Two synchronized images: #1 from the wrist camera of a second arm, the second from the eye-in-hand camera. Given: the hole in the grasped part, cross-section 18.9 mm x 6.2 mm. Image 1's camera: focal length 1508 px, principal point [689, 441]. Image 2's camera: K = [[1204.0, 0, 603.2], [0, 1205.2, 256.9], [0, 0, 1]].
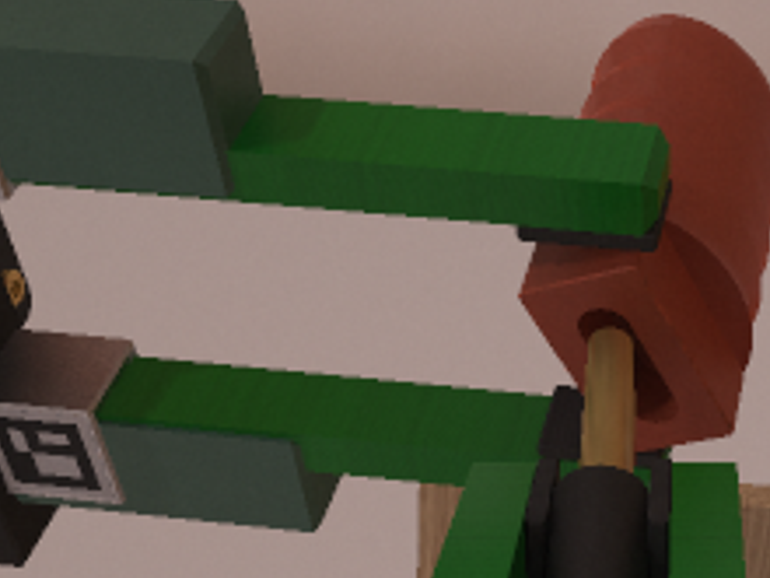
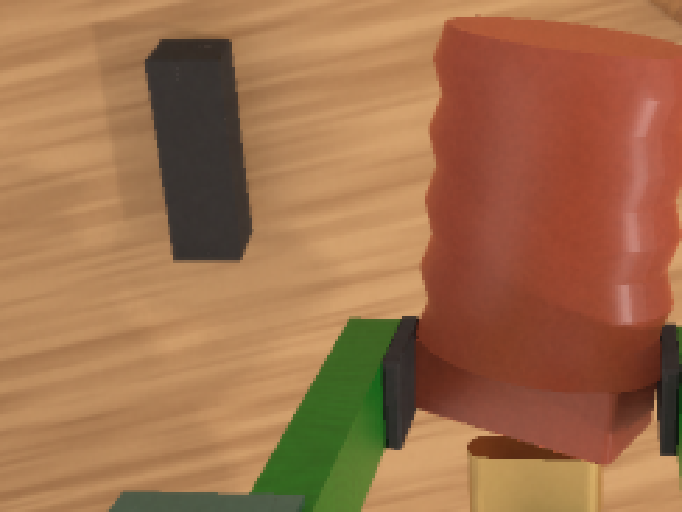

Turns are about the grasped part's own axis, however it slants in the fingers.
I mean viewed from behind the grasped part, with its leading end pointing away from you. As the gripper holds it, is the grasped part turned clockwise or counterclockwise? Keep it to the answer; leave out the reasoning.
Clockwise
